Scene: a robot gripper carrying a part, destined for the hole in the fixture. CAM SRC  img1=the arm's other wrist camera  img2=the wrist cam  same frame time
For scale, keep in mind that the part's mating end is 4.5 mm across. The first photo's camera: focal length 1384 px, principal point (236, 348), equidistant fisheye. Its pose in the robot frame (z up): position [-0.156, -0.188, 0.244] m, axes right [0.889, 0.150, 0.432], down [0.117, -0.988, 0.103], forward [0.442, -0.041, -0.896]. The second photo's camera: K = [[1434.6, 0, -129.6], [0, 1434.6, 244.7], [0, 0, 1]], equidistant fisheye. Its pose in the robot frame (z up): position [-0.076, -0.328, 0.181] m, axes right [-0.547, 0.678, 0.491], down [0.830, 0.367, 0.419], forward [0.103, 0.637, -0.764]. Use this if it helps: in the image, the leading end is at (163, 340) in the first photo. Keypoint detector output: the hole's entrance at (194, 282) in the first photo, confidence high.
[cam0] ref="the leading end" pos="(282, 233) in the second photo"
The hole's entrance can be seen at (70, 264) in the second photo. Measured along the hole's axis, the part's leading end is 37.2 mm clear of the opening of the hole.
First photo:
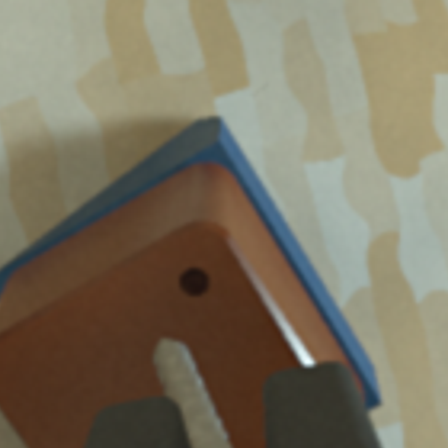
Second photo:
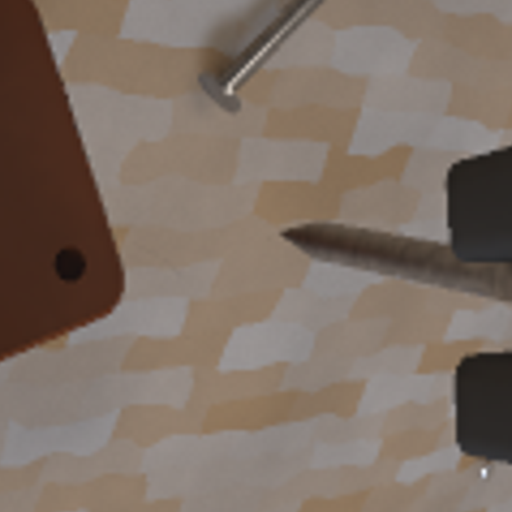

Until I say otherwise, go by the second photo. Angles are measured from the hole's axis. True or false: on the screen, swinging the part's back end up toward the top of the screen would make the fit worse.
False
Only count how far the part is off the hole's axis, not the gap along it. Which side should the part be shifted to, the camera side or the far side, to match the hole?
The camera side, 7 mm.
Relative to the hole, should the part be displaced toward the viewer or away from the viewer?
Toward the viewer
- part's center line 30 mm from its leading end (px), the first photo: (202, 435)
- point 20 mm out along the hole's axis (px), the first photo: (190, 332)
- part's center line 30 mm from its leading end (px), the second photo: (470, 270)
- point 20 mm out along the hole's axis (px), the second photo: (152, 255)
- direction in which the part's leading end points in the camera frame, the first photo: [-0.19, -0.35, 0.92]
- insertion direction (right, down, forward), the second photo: [-0.38, 0.07, 0.92]
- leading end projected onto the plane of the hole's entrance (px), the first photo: (175, 244)
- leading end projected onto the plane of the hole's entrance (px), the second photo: (111, 253)
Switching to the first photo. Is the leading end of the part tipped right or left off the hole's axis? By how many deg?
left, 11 degrees
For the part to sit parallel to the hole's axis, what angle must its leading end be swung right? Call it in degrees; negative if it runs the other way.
11
